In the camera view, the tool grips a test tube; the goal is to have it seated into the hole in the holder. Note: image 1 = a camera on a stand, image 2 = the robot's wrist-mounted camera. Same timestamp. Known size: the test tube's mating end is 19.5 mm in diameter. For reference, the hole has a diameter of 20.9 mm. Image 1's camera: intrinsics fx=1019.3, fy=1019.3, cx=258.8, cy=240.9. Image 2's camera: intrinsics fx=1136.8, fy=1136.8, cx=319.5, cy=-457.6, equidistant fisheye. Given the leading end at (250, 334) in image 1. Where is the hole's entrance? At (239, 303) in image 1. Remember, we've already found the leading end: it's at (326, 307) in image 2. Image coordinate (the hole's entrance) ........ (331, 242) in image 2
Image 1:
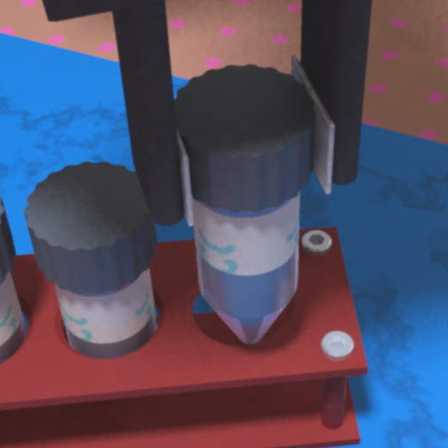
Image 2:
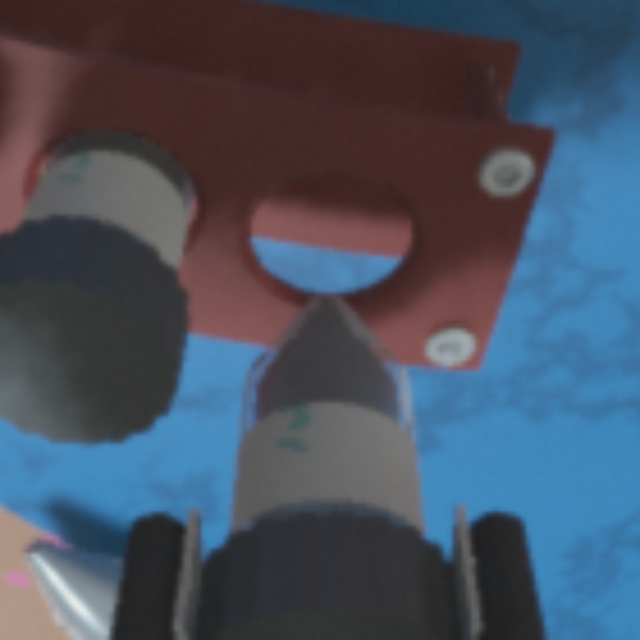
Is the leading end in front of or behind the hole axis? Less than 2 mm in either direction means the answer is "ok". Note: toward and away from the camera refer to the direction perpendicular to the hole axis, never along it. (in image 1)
in front

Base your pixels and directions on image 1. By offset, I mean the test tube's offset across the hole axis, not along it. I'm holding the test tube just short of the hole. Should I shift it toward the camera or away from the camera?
I should shift it away from the camera.

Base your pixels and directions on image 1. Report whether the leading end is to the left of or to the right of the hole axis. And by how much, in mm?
right, 1.9 mm

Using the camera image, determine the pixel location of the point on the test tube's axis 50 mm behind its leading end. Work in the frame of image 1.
(244, 157)

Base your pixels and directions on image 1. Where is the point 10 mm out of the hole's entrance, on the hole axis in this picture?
(238, 273)

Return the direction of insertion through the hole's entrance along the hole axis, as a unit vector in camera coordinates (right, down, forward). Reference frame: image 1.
[0.01, 0.68, 0.73]

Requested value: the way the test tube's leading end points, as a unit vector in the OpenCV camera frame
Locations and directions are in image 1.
[0.01, 0.68, 0.73]

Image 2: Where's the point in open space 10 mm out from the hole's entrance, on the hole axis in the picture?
(332, 287)

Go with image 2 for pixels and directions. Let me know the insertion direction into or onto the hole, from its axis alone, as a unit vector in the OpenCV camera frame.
[0.00, 0.00, 1.00]

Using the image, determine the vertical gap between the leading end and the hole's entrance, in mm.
1.5 mm

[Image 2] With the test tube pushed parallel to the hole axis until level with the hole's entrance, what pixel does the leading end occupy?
(326, 300)

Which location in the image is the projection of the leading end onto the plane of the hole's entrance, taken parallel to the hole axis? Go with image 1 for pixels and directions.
(250, 339)

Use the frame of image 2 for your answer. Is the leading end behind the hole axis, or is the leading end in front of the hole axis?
behind

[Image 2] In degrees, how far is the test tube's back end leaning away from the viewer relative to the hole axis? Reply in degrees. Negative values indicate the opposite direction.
0
